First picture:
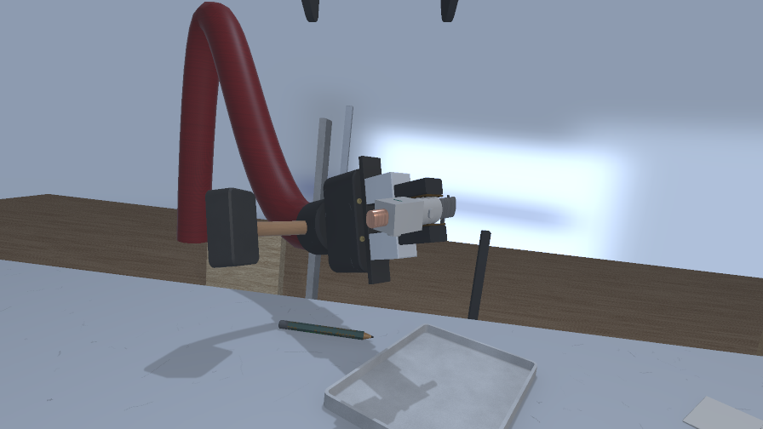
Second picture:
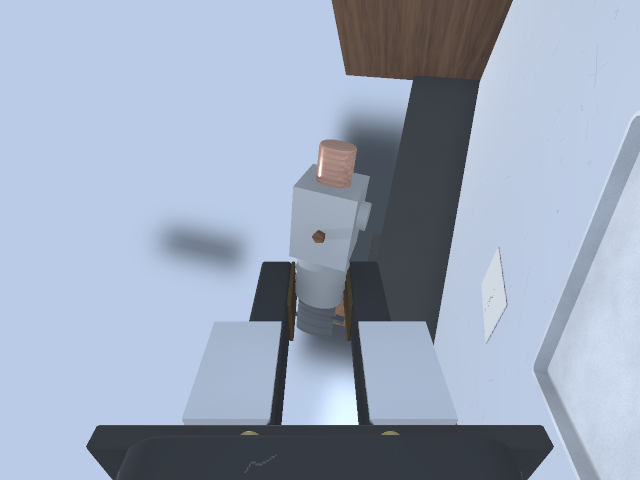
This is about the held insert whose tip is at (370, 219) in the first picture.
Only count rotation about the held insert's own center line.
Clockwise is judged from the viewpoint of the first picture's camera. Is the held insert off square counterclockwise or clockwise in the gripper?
Clockwise
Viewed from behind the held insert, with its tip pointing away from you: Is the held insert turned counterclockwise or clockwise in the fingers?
Counterclockwise
